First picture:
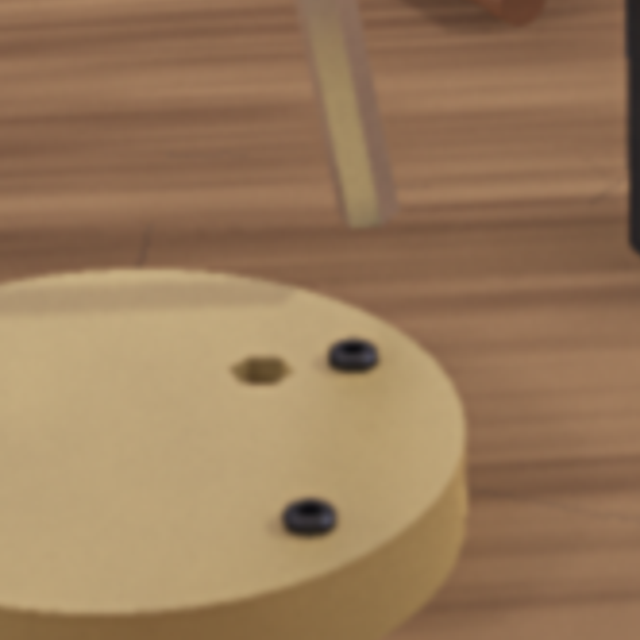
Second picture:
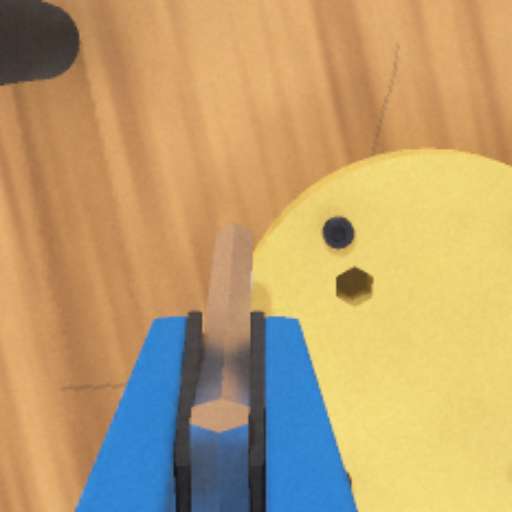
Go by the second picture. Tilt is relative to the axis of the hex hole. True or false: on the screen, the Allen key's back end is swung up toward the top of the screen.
False

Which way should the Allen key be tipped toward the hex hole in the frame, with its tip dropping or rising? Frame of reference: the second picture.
dropping

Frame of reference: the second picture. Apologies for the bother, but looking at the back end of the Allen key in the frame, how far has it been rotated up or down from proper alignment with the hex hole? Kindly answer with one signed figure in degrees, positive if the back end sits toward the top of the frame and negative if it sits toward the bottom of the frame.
-10°

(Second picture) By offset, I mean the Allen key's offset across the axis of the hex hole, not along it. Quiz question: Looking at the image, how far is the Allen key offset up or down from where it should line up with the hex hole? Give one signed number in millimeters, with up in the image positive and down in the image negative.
+9.1 mm

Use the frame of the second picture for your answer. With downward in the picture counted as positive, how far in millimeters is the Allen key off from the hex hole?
-9.1 mm

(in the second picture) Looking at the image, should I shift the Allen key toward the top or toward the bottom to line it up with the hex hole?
Shift it toward the bottom of the image.

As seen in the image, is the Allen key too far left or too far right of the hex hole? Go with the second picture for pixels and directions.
Too far left

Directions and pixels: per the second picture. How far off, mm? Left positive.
19.8 mm

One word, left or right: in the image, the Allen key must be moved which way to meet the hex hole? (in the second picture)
right
